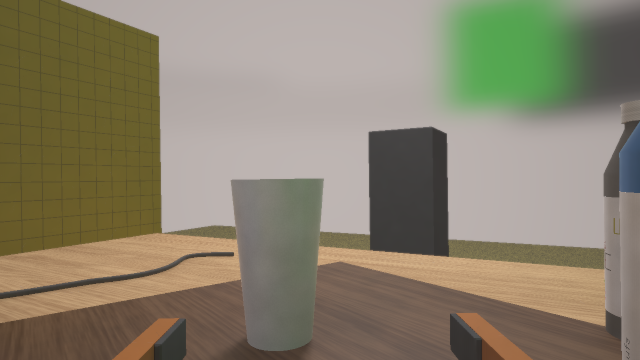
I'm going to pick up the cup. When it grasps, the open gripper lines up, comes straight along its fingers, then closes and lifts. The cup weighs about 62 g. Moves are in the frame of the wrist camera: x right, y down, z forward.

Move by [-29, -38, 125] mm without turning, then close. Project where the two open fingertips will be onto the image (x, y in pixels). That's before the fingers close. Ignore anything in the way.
[206, 206] and [345, 204]

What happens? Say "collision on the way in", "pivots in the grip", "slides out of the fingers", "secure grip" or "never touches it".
secure grip

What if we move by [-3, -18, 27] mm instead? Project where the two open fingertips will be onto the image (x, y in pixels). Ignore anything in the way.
[201, 267] and [422, 264]

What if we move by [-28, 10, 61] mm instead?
[172, 307] and [356, 304]

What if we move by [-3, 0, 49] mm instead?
[214, 296] and [410, 292]

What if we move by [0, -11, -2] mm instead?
[184, 307] and [452, 302]

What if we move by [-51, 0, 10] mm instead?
[62, 325] and [308, 320]

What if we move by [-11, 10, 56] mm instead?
[203, 311] and [391, 308]
